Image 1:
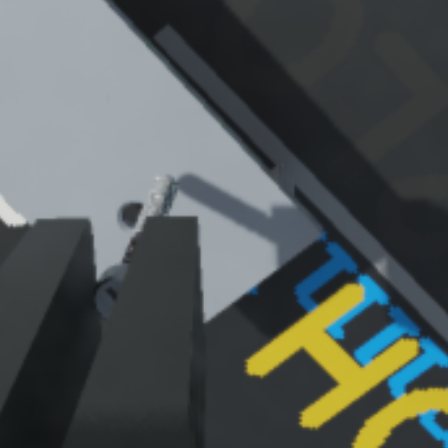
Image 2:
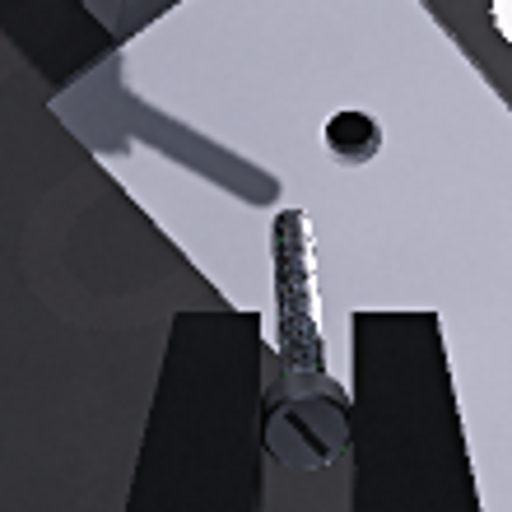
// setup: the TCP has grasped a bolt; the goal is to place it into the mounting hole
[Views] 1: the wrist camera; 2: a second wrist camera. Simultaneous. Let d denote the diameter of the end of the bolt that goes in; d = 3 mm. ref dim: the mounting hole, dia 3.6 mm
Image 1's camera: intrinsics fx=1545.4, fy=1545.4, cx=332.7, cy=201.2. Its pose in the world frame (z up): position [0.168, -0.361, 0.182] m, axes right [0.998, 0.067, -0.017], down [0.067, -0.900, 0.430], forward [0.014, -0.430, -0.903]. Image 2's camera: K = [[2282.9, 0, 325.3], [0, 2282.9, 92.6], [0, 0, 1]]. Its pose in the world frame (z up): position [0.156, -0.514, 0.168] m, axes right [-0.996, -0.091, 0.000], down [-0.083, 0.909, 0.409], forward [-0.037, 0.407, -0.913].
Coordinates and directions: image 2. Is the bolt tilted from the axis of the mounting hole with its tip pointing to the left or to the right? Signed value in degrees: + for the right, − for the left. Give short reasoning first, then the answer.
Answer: Tip at [291, 225]
20 mm back along its center line: [302, 368]
If it were straight, that would be at [287, 368]
The difference has a component of 14.8 px to the right
At about 15.49 px/mm, that's 14.8 / 15.49 = 1.0 mm
Its back end leans asin(1.0 / 20) = 3° that way, so its tip points to the left
Answer: -3
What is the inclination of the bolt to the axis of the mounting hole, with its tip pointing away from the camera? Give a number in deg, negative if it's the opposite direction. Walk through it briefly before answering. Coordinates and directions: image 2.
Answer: Tip at [291, 225]
20 mm back along its center line: [302, 368]
If it were straight, that would be at [287, 368]
The difference has a component of 0.5 px further from the camera
At about 13.37 px/mm, that's 0.5 / 13.37 = 0.0 mm
Its back end leans asin(0.0 / 20) = 0° that way
Answer: 0
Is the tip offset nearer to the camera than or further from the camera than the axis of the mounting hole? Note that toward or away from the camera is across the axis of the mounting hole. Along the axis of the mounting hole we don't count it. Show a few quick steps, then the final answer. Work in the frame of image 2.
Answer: Image 2: tip at [291, 225], mounting hole at [350, 136]
Image 1: tip at [165, 185], mounting hole at [136, 218]
Let g be the gap along the axis, d the offset away from image 2's camera, and s the offset to the right in image 2
s ≈ -4.2 mm
In image 2 it looks 6.4 mm out along the axis: 0.43 g + 0.9 d + 0.03 s = 6.4
In image 1 it looks -4.6 mm out along the axis: 0.46 g - 0.84 d + 0.29 s = -4.6
Solving: g = 3.1 mm, d = 5.7 mm
Answer: further
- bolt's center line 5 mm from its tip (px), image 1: [158, 203]
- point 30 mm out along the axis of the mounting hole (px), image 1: [97, 348]
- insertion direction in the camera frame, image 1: [0.02, -0.43, 0.90]
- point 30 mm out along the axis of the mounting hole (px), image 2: [354, 347]
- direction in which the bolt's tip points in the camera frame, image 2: [-0.05, -0.41, 0.91]
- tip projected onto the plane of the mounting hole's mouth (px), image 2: [292, 206]
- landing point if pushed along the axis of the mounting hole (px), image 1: [168, 174]
